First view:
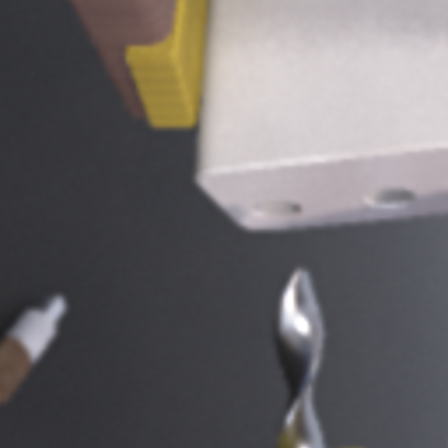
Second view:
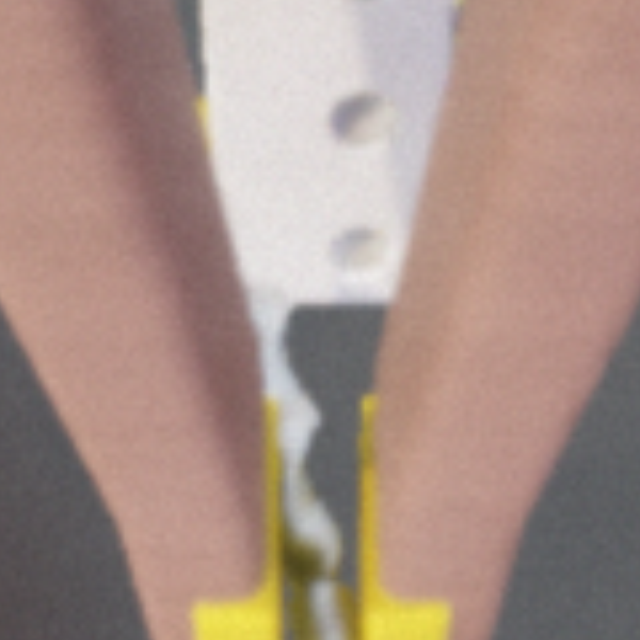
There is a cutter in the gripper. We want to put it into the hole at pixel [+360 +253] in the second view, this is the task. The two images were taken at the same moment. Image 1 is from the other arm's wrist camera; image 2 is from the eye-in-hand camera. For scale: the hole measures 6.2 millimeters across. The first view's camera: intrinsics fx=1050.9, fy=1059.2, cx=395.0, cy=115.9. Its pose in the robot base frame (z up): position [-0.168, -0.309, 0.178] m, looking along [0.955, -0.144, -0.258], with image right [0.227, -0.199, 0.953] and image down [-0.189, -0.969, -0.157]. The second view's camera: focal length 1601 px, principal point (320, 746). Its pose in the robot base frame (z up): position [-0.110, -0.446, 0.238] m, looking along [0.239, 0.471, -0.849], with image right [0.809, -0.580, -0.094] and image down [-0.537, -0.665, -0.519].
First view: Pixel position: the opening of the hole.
(276, 210)
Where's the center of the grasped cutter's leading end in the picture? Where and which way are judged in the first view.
(298, 274)
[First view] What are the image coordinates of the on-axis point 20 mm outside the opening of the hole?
(272, 361)
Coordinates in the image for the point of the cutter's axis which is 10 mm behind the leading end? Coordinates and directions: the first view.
(299, 361)
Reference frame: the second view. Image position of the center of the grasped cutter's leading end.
(261, 293)
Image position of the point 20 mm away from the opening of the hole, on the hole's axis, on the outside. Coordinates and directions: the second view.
(364, 399)
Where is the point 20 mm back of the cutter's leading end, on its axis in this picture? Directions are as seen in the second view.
(292, 454)
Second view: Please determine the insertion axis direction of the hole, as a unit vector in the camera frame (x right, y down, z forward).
[0.00, -0.86, 0.52]
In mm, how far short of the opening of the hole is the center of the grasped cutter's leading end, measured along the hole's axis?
12.3 mm
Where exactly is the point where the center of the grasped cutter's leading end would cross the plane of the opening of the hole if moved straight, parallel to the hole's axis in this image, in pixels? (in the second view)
(263, 204)
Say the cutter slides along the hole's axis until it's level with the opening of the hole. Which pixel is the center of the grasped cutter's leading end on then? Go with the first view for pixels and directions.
(299, 177)
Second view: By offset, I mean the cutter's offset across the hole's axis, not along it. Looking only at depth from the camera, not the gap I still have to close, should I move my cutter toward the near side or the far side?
Toward the far side.
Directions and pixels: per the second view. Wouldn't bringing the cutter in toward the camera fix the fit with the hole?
No
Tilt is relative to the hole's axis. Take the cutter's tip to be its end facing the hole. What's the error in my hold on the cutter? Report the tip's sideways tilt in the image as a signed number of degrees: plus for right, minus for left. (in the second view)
-9°
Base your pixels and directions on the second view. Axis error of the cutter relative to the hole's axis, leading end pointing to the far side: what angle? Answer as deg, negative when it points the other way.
-1
